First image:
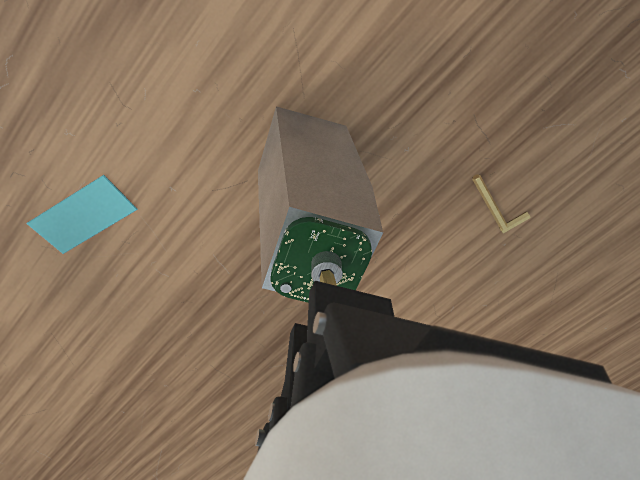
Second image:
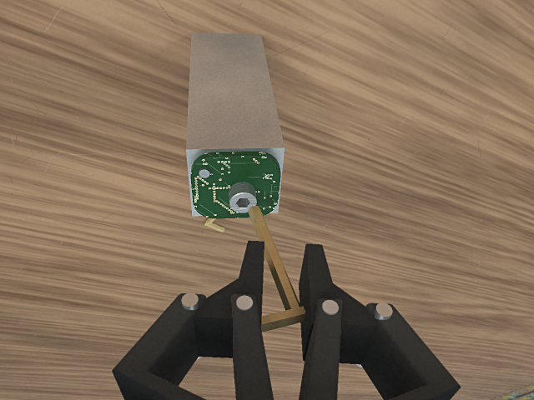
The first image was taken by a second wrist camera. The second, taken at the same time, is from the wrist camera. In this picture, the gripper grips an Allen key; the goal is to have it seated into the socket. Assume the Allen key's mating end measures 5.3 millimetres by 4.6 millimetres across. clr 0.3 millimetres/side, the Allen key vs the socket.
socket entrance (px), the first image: (326, 275)
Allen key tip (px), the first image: (326, 275)
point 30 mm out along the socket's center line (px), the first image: (329, 334)
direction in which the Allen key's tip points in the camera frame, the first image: [-0.10, -0.41, 0.91]
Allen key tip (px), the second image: (253, 209)
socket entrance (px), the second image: (243, 203)
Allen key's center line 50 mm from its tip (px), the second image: (296, 317)
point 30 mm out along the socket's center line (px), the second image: (248, 259)
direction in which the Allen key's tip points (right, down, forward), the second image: [-0.29, -0.66, 0.69]
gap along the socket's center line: 6 mm
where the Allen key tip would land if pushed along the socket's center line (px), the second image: (252, 200)
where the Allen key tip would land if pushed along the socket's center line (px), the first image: (326, 266)
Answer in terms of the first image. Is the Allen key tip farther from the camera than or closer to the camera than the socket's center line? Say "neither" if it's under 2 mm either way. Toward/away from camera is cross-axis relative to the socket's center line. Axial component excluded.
closer
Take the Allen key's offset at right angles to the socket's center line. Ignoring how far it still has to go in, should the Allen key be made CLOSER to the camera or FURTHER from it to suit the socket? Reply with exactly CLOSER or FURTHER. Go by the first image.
FURTHER
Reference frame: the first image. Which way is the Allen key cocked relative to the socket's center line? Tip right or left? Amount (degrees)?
left, 5°
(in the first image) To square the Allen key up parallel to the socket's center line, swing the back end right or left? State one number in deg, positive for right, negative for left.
-5
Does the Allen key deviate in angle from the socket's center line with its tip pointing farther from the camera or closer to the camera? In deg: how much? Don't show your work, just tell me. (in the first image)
farther, 9°
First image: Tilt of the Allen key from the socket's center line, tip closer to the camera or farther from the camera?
farther
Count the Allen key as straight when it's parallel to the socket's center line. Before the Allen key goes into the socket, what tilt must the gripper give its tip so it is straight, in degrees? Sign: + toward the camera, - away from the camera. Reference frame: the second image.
-3°
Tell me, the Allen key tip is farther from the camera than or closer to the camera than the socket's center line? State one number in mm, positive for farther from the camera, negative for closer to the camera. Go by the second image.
-1
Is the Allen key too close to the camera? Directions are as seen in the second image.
Yes.
